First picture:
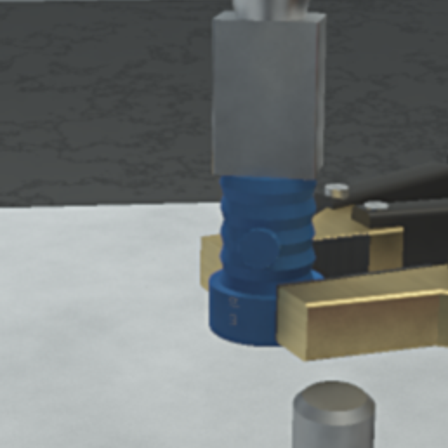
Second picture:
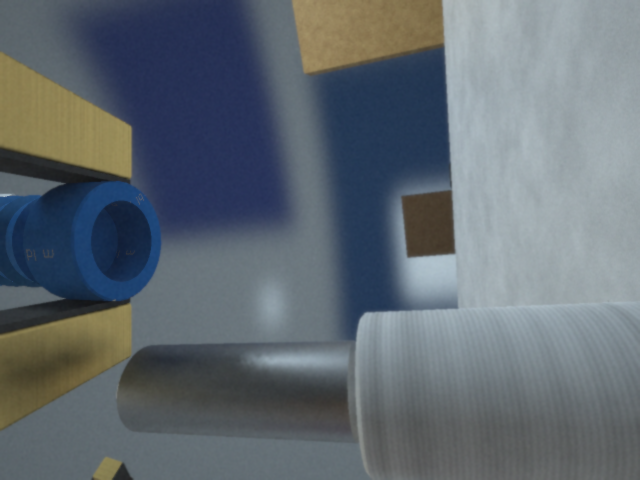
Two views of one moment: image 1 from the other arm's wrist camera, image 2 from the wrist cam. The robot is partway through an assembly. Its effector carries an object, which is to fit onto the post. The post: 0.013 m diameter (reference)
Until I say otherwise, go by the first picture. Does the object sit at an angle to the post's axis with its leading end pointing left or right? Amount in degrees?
0.3° right
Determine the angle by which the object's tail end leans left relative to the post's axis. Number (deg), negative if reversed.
0.3
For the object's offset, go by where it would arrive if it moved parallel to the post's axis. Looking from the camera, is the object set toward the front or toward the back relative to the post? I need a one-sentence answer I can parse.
It is set toward the back.
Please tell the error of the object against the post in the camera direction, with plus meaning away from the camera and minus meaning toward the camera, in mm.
+21.0 mm
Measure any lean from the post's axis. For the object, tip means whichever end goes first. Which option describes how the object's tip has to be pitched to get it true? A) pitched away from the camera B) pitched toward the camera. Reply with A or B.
A
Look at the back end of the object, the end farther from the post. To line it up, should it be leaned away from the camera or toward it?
Toward it
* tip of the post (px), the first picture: [334, 395]
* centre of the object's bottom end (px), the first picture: [266, 327]
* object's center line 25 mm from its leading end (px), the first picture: [268, 185]
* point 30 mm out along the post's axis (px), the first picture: [341, 216]
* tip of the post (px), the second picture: [141, 386]
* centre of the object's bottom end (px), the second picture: [124, 241]
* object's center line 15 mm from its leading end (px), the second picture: [50, 241]
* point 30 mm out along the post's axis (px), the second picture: [4, 384]
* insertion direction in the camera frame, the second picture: [0.96, -0.09, -0.25]
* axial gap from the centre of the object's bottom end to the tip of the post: 1.1 mm
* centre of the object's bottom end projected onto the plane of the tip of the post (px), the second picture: [130, 240]
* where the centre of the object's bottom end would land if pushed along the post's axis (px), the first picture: [265, 332]
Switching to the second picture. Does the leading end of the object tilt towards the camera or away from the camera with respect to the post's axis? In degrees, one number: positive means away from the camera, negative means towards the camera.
3.3
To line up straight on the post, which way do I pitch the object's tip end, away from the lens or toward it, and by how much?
Toward the lens, 3.3°
